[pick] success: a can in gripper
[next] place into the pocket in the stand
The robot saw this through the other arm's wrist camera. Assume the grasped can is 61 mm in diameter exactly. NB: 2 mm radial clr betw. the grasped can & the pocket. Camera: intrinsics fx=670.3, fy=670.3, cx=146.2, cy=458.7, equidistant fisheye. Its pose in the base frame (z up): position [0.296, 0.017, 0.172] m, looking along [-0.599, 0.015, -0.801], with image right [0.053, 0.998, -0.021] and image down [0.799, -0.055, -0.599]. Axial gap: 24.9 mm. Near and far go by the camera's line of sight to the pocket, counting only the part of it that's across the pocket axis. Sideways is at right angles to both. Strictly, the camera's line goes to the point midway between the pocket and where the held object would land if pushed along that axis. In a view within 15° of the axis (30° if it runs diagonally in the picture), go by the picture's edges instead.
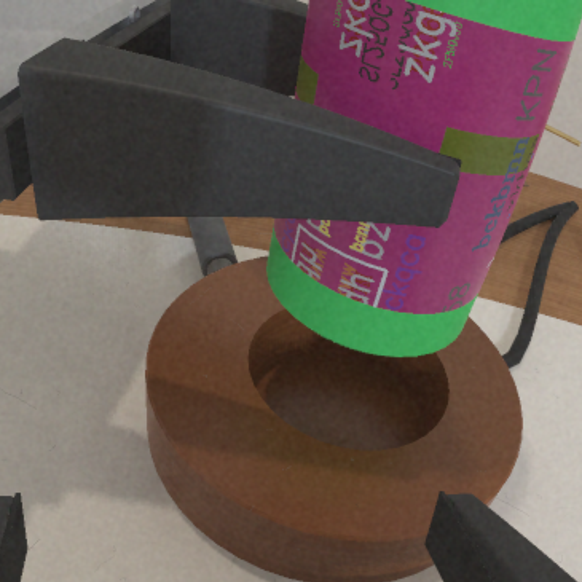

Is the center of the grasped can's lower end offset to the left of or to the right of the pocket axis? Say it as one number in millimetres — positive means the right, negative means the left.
-2
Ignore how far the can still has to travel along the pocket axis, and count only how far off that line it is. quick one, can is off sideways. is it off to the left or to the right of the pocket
to the left
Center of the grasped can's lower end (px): (366, 289)
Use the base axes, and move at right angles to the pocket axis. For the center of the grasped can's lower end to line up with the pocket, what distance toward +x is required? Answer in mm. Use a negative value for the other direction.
8
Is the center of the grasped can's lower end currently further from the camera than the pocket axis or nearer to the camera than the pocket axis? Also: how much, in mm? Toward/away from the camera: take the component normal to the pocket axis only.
Further, 8 mm
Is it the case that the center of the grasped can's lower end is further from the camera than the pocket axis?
Yes
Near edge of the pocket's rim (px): (329, 443)
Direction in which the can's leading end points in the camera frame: [-0.02, 0.60, 0.80]
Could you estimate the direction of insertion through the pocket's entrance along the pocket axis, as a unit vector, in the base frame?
[0.00, 0.00, -1.00]
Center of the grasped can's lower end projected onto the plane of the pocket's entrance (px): (350, 349)
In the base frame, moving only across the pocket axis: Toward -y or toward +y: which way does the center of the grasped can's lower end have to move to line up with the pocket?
-y
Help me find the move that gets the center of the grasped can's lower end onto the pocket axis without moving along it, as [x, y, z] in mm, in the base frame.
[8.1, -2.1, 0.0]
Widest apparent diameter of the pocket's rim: 206 px
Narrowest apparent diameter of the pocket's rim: 142 px
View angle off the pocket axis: 47°
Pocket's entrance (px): (351, 367)
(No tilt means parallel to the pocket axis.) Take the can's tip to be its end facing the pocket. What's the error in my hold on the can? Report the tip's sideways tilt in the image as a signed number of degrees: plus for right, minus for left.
-2°
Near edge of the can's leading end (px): (350, 348)
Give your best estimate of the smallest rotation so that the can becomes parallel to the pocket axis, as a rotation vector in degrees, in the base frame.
[3, 0, 0]
